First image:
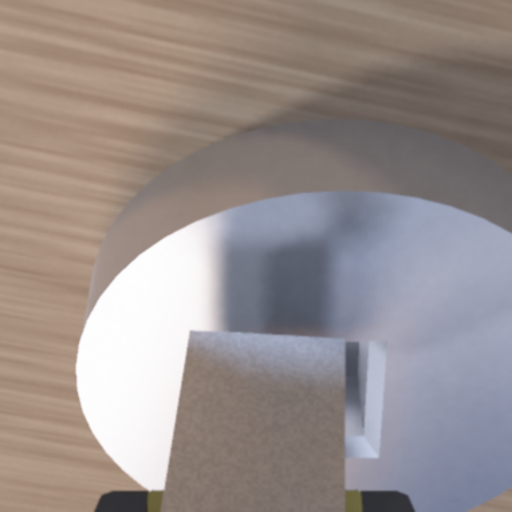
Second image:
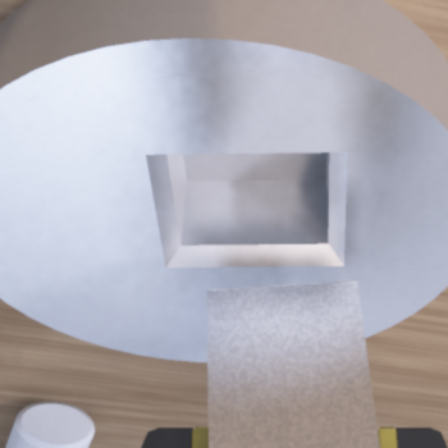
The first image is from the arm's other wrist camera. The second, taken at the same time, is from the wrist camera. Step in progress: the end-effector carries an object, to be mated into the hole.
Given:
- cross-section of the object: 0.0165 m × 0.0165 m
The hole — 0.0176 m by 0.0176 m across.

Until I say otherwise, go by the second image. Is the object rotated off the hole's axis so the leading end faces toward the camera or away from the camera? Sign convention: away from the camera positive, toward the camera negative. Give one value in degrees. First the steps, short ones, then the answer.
Leading end at (282, 323)
10 mm back along its center line: (288, 407)
If it were straight, that would be at (282, 408)
The difference has a component of 0.3 px toward the camera
At about 4.36 px/mm, that's 0.3 / 4.36 = 0.1 mm
Its rear end leans asin(0.1 / 10) = 1° that way, so its leading end points away from the camera
Answer: 1

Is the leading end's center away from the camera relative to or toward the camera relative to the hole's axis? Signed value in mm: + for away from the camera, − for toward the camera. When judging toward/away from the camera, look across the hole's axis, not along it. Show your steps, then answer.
The second image: leading end at (282, 323), hole at (250, 213)
The first image: leading end at (266, 384), hole at (294, 402)
Let g be the gap along the axis, d the offset away from the second image's camera, and s the offset to the right in the second image
s ≈ 3.9 mm
In the second image it looks 12.2 mm out along the axis: 0.81 g + 0.58 d - 0.01 s = 12.2
In the first image it looks -2.0 mm out along the axis: 0.78 g - 0.62 d - 0.05 s = -2.0
Solving: g = 6.9 mm, d = 11.5 mm
Answer: 11.5

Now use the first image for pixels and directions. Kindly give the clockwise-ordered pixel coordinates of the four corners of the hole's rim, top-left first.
(219, 353), (370, 352), (364, 448), (224, 449)

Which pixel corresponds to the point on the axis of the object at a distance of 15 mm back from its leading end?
(257, 507)

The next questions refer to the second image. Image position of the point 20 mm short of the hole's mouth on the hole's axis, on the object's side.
(244, 383)

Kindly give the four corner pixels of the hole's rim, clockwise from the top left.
(164, 165), (329, 163), (328, 257), (179, 258)

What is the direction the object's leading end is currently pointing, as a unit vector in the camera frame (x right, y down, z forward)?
[-0.07, -0.66, 0.74]

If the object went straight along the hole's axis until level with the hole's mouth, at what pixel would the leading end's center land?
(283, 271)

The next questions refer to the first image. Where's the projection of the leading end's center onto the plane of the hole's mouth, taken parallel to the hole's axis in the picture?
(266, 336)

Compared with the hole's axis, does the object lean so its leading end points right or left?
Right
